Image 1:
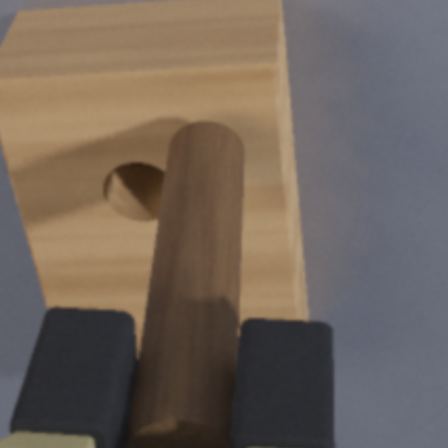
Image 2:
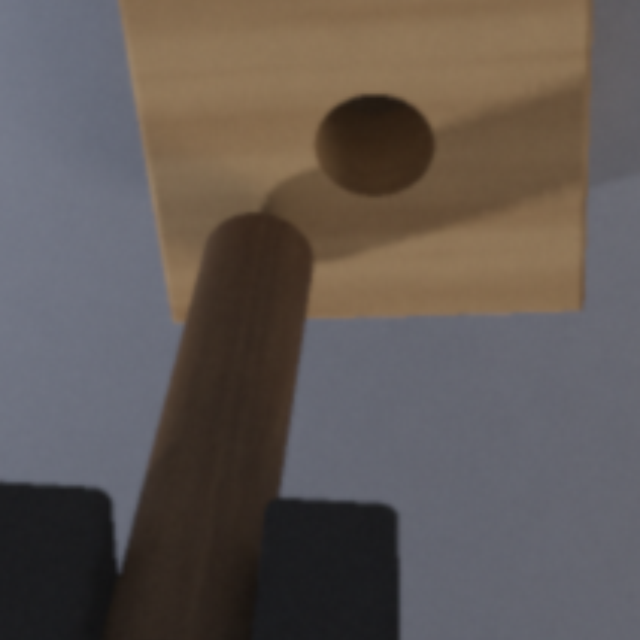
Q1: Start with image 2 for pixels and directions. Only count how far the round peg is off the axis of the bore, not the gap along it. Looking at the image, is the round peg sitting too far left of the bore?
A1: Yes
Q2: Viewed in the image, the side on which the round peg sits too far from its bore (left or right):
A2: Left
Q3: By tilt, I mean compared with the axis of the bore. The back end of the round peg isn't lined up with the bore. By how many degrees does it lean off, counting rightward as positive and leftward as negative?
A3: -2°
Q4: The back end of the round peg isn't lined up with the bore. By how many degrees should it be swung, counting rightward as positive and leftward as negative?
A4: +2°
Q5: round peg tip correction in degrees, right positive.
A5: -2
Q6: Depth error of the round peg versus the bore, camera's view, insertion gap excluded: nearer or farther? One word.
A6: farther
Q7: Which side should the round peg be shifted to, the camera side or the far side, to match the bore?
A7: The camera side, 12.0 mm.
